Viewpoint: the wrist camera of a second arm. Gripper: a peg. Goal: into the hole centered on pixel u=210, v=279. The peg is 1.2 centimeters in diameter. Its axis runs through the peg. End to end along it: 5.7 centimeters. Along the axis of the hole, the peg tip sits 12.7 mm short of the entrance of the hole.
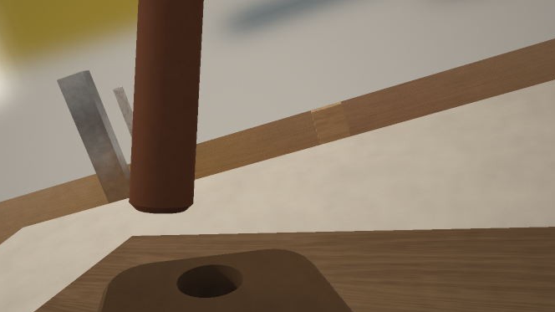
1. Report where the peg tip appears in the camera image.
(161, 208)

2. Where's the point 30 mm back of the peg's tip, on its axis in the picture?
(169, 49)

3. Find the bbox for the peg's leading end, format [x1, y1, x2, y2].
[135, 204, 186, 213]

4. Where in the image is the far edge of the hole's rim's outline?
(207, 265)

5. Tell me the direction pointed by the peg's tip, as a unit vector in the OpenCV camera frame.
[-0.05, 1.00, 0.03]

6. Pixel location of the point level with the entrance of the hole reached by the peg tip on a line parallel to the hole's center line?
(166, 271)

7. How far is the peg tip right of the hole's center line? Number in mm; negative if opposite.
-8

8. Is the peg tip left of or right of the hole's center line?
left

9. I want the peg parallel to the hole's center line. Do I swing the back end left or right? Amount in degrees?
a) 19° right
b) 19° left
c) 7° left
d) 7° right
c

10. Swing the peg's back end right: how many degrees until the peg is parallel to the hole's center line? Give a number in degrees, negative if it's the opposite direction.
-7

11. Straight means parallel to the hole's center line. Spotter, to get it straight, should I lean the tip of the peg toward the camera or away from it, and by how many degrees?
Away from the camera, 7°

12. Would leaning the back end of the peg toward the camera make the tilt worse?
No

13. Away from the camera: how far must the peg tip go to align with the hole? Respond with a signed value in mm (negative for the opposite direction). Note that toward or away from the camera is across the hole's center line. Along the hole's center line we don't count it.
-5

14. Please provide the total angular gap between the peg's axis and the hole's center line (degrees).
10°
